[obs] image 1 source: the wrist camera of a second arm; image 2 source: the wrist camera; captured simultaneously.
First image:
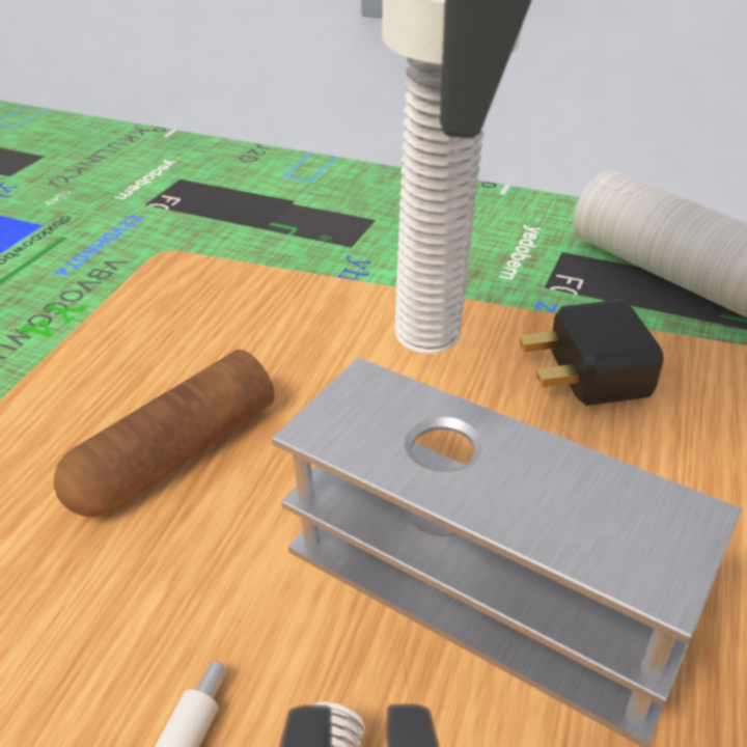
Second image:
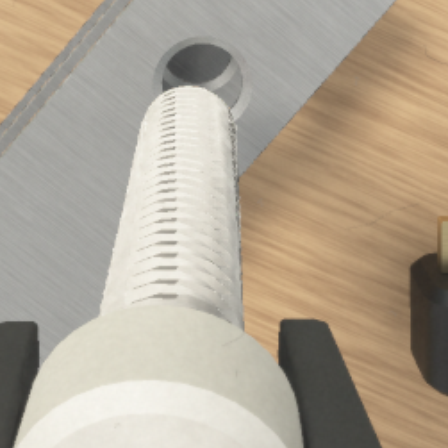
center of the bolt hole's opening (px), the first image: (443, 443)
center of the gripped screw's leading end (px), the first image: (427, 333)
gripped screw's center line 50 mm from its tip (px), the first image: (442, 140)
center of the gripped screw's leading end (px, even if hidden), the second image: (189, 128)
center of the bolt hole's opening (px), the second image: (202, 84)
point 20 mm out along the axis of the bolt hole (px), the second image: (207, 116)
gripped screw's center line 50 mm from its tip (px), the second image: (173, 301)
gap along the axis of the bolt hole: 42 mm
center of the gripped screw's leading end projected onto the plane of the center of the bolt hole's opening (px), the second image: (182, 58)
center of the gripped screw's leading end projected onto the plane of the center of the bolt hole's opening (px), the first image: (425, 457)

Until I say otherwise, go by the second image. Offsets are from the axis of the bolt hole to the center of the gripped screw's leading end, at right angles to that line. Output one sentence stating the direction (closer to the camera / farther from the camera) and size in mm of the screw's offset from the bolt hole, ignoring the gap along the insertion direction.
The screw is 6 mm closer to the camera.

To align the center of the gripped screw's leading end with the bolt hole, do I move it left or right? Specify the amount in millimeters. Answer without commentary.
right, 4 mm

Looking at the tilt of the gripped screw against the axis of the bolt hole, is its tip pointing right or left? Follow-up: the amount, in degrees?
right, 4°

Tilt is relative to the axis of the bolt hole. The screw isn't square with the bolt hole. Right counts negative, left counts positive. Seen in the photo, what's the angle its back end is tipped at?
4°

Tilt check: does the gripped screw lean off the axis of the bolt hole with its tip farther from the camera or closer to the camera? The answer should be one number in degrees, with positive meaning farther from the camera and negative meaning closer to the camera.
-1

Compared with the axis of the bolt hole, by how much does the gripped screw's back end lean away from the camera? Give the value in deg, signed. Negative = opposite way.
+1

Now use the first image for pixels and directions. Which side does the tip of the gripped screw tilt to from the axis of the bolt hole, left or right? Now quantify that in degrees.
left, 3°

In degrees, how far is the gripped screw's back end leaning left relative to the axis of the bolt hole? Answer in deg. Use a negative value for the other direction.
-3
